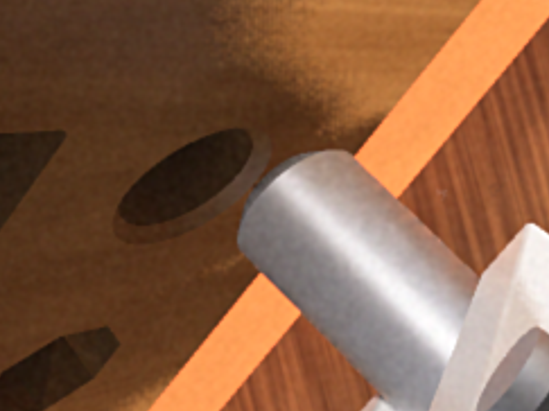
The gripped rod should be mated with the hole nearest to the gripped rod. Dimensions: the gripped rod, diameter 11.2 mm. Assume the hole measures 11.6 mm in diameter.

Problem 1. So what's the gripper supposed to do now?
Tilt the gripped rod's rear end 6° left and 4° to the far side, pivoting on its tip. Shift the gripped rod 5 mm left and 2 mm to the far side. Then guide it straight in.
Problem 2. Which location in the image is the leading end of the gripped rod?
(284, 190)
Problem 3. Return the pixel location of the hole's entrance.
(195, 186)
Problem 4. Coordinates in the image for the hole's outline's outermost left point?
(130, 230)
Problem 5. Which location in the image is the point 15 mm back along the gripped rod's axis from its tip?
(410, 314)
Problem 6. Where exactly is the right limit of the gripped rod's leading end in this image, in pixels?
(322, 158)
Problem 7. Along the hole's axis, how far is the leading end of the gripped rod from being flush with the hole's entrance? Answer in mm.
6 mm
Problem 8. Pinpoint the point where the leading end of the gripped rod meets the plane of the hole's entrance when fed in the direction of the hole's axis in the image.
(244, 139)
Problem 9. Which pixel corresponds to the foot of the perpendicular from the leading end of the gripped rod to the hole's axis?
(234, 238)
